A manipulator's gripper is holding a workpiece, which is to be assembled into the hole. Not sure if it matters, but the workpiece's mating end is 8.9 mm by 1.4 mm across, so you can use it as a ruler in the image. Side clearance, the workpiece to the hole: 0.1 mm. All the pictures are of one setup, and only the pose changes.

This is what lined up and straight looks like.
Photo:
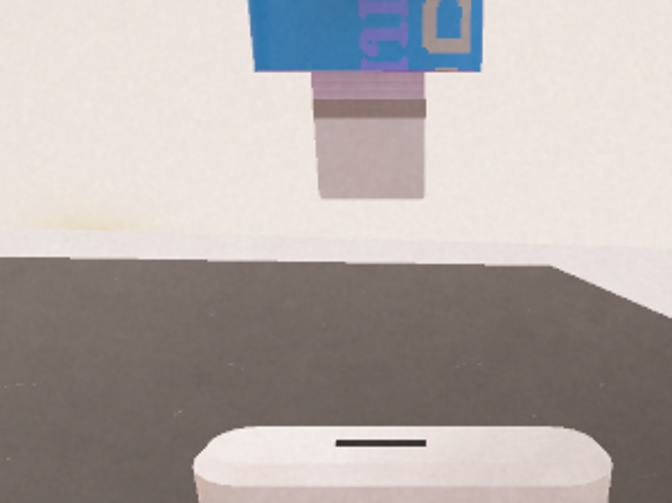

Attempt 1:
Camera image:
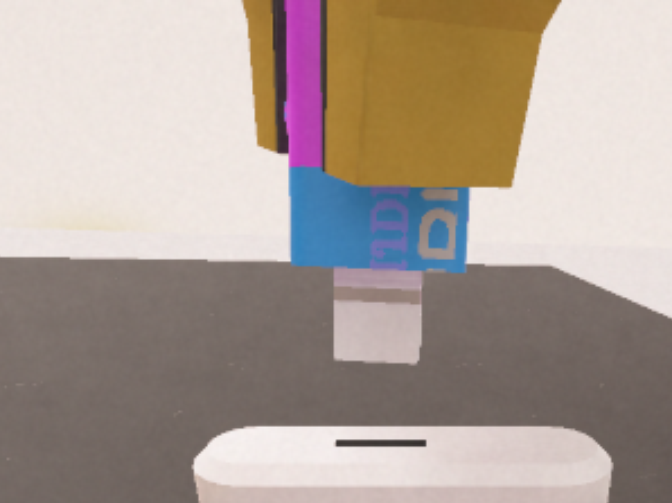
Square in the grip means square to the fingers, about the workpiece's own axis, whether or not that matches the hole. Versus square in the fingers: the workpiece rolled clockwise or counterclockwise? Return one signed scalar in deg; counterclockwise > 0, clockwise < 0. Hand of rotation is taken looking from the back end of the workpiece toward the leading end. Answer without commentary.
-31
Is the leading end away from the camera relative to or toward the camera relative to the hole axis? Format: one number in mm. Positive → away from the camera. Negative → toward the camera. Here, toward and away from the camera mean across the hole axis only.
8.4
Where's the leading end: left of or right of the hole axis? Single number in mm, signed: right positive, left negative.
-0.2
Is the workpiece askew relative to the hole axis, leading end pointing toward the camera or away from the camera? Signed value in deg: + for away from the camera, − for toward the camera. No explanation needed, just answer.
-11
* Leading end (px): (376, 361)
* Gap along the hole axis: 5.6 mm

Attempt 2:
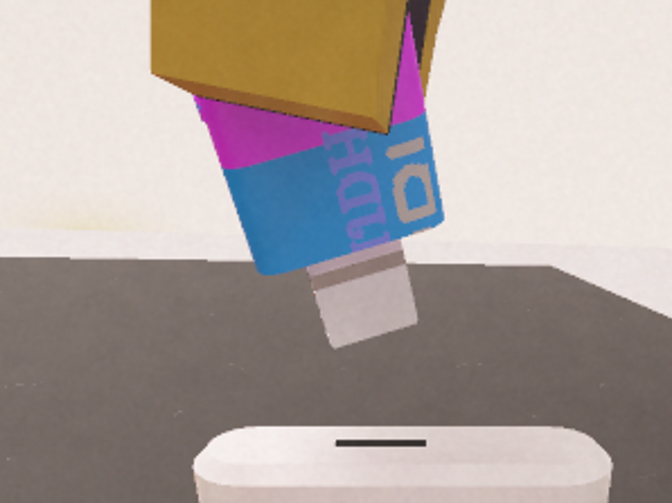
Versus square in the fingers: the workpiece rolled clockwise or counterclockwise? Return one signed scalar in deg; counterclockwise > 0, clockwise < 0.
15
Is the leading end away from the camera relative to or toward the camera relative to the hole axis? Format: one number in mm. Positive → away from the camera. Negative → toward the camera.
4.7
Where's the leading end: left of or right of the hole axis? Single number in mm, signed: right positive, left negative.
-0.3
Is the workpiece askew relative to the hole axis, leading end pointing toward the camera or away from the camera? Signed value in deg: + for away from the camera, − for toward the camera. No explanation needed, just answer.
9
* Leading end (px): (374, 333)
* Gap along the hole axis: 9.6 mm

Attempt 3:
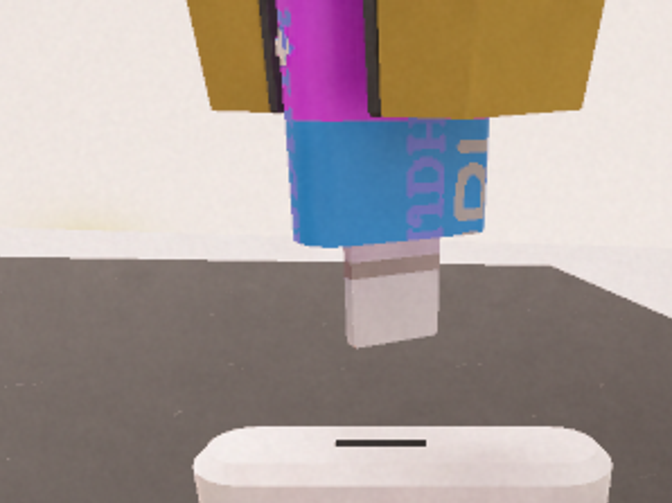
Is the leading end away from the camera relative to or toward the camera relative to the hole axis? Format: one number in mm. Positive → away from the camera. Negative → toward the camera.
0.1
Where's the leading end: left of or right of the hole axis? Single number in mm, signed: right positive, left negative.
1.5
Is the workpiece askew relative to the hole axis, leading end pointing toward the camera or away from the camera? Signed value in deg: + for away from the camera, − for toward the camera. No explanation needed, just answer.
0
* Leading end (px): (393, 339)
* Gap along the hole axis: 10.4 mm

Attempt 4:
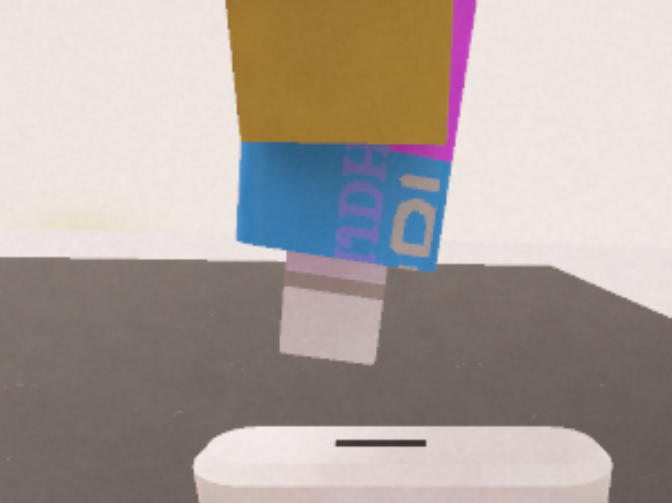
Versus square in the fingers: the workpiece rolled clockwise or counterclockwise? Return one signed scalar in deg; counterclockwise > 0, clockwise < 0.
0
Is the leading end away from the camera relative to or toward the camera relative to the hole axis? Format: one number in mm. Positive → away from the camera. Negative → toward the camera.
0.6
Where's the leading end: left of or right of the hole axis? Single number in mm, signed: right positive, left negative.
-4.7
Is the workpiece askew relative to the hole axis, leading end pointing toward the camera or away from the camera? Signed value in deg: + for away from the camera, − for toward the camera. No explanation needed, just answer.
-5
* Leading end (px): (327, 357)
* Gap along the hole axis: 8.7 mm
